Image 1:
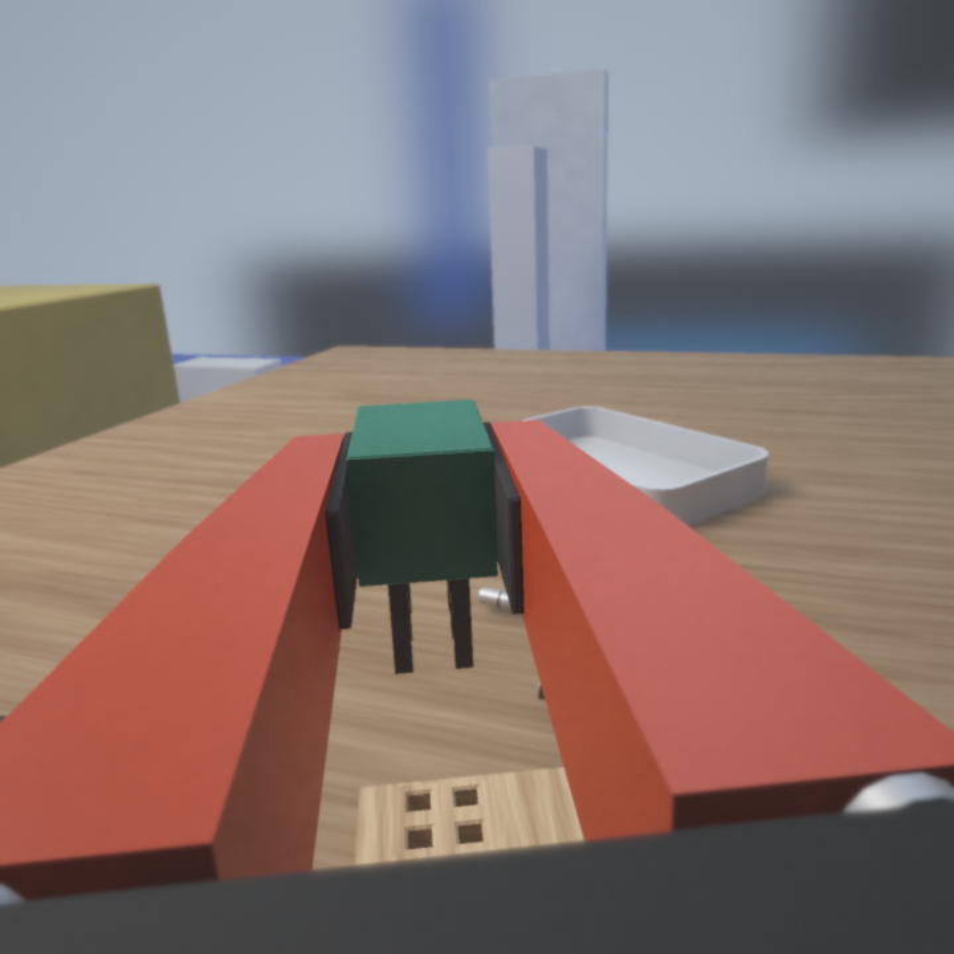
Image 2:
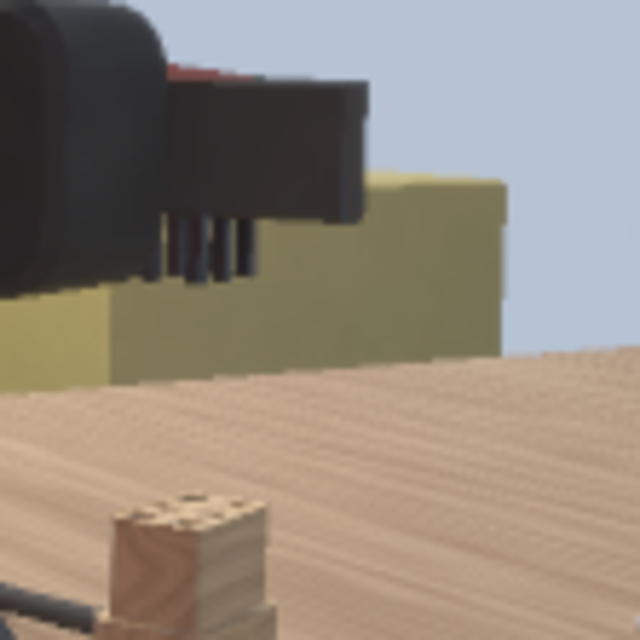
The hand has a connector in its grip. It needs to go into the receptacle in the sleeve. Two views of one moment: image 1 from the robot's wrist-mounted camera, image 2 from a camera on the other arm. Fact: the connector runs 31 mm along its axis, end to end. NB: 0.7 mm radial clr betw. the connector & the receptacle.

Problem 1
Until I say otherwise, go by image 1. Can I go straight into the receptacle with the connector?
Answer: Yes. It's lined up and straight, so push it straight in.

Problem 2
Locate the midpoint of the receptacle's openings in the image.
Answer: (445, 833)

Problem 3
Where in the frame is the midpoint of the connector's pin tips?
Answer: (432, 635)

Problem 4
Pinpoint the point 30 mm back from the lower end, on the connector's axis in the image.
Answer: (418, 434)

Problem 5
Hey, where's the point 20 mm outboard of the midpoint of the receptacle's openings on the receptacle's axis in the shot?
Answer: (437, 728)

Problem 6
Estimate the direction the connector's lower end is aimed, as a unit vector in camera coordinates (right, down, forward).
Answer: [0.04, 0.94, 0.33]

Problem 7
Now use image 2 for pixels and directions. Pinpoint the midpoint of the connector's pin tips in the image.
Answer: (198, 278)

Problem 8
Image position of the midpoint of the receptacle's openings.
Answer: (190, 510)

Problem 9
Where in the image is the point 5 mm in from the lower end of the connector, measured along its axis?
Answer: (199, 246)

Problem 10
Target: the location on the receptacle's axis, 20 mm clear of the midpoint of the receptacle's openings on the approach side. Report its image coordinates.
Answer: (194, 382)

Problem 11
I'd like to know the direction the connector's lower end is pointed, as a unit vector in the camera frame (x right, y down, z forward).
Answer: [-0.03, 1.00, 0.08]

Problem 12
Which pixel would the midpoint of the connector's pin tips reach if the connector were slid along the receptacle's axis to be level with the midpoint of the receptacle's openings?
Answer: (191, 510)

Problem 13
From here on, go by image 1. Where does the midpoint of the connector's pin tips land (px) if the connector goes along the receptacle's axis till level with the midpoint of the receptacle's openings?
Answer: (446, 833)
